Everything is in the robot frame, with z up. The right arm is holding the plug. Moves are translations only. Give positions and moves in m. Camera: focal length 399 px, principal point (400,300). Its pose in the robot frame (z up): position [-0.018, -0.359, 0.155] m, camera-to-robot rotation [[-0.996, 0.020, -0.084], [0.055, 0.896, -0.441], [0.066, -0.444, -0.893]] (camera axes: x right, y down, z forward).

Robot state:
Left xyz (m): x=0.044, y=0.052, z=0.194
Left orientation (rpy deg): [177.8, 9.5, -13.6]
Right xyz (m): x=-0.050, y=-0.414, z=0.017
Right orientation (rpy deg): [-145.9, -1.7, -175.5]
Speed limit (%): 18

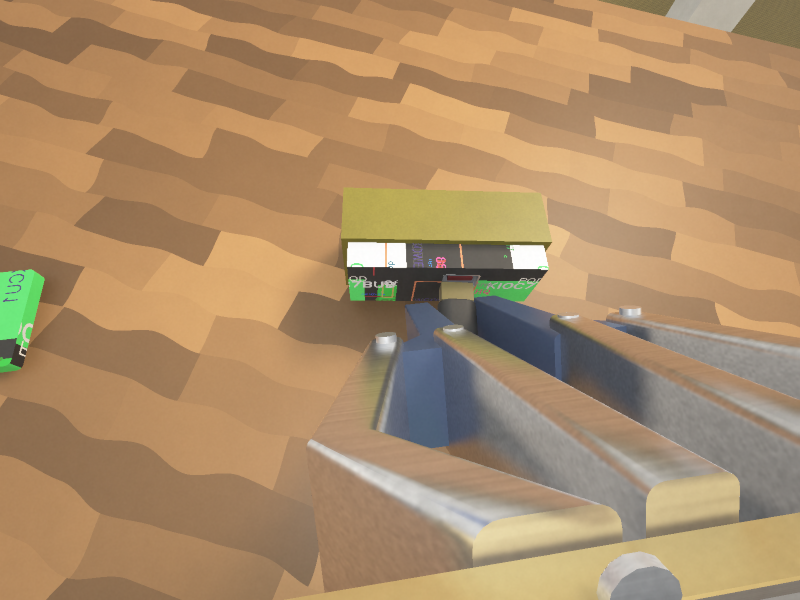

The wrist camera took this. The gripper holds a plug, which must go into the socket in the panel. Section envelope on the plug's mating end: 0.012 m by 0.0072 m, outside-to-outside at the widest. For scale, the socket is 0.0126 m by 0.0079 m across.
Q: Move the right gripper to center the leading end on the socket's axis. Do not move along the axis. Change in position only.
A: x=-0.002, y=0.000, z=0.001

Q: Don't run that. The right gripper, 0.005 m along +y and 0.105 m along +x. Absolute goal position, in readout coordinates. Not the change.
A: x=0.055, y=-0.409, z=0.017
